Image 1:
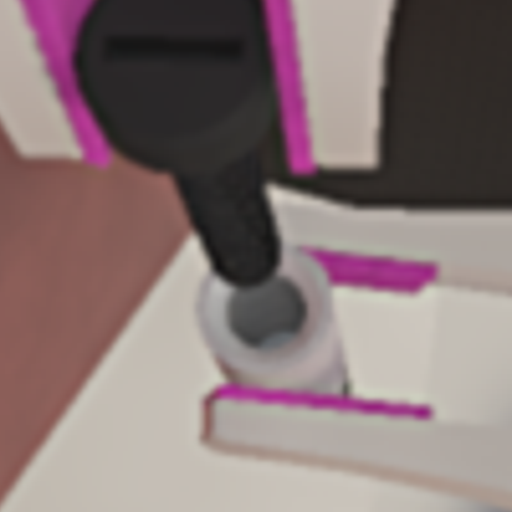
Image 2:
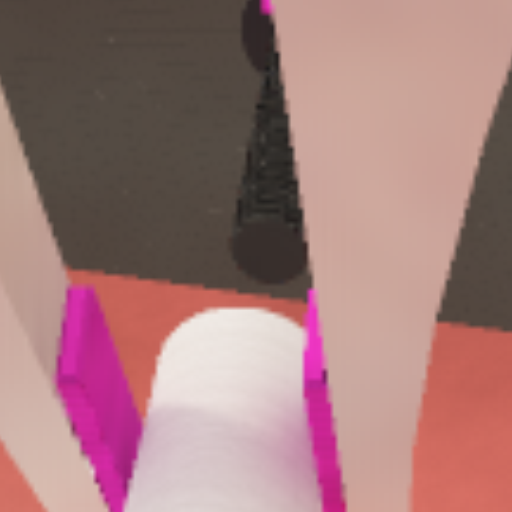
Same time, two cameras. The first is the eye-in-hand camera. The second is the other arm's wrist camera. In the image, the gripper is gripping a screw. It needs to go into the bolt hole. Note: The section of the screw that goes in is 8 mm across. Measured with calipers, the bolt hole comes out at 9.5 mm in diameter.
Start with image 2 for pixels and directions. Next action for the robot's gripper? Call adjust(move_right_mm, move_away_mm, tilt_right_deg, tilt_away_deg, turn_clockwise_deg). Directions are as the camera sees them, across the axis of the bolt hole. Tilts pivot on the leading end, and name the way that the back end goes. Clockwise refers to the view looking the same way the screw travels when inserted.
adjust(0.0, 0.0, 0, 0, 0)
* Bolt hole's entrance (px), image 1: (264, 306)
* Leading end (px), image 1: (245, 254)
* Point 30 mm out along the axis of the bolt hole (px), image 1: (235, 225)
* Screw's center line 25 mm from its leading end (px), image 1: (216, 170)
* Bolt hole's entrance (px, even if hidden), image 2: (247, 382)
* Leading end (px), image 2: (269, 252)
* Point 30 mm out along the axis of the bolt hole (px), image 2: (278, 198)
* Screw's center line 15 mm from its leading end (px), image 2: (282, 170)
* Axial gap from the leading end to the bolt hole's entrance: 20.4 mm
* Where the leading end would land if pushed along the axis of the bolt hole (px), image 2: (247, 382)
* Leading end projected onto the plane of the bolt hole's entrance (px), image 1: (264, 306)
